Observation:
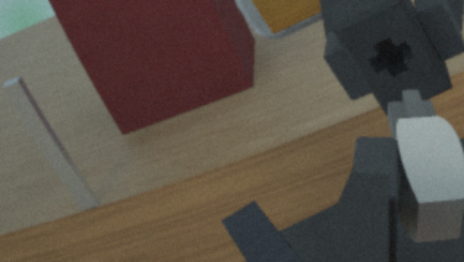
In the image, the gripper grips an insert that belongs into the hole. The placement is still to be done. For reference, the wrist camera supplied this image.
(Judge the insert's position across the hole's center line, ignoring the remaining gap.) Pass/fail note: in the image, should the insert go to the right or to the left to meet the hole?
To the left
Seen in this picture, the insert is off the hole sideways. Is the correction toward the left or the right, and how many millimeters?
Toward the left, 3 mm
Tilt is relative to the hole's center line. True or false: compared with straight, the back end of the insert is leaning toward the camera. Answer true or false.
false
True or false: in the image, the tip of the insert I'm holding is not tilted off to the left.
False
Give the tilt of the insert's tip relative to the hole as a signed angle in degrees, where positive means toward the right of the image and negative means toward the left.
-3.8°
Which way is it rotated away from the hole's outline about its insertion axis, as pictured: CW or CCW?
CW
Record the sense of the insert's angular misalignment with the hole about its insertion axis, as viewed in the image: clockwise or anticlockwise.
clockwise
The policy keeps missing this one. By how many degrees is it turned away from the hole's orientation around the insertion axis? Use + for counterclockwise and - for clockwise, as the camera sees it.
-28.5°
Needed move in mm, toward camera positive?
-1 mm
